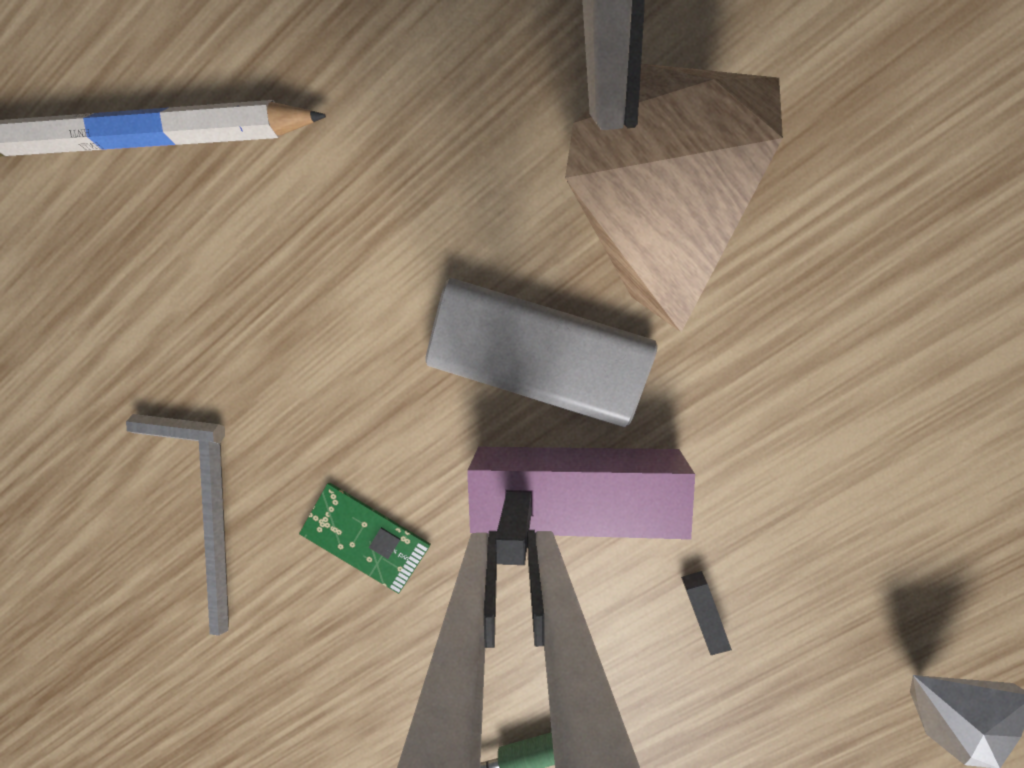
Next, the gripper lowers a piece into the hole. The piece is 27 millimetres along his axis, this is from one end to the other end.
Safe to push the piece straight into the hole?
Yes. It's lined up and straight, so push it straight in.

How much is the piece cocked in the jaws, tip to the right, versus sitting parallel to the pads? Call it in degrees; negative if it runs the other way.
6

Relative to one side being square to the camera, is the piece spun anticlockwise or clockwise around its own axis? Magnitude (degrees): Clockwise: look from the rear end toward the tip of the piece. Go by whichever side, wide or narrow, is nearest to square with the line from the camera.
11 degrees anticlockwise
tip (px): (518, 503)
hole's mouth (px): (519, 503)
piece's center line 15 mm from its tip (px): (514, 528)
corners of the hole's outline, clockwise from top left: (506, 490), (532, 491), (532, 515), (506, 514)
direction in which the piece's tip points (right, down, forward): [0.10, -0.23, 0.97]

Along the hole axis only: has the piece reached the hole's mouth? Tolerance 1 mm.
yes
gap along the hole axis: 0.2 mm
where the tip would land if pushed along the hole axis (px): (519, 502)
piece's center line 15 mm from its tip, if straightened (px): (514, 528)
